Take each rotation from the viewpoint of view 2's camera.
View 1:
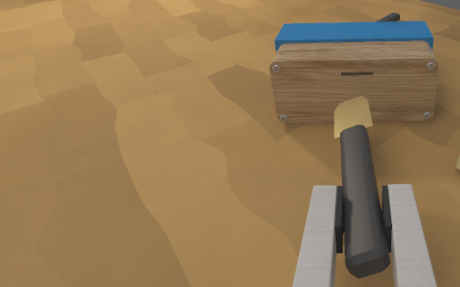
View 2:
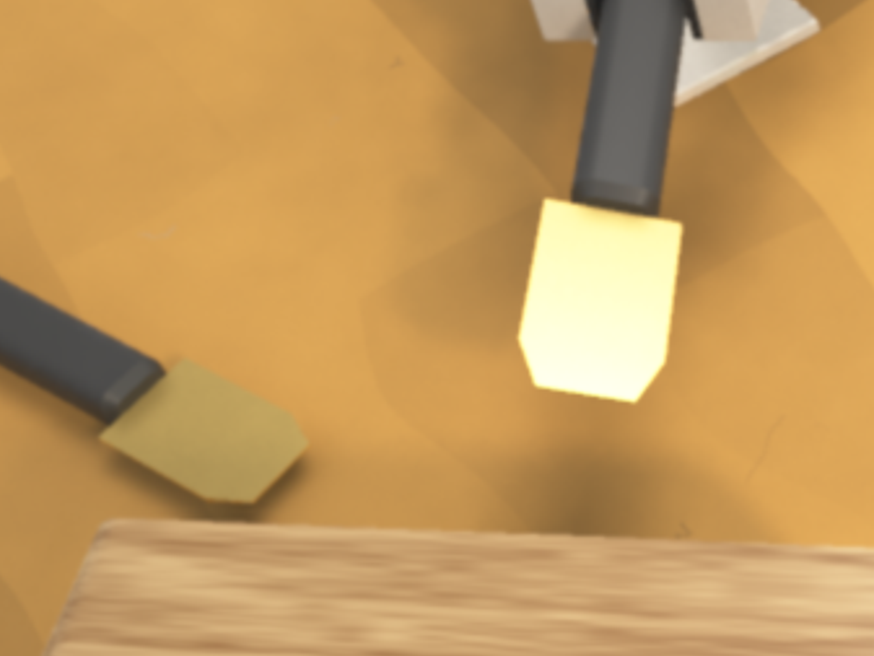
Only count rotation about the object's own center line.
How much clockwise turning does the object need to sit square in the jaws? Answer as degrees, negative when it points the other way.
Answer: -19
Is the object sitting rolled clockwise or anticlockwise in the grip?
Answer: clockwise
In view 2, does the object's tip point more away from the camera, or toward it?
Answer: toward
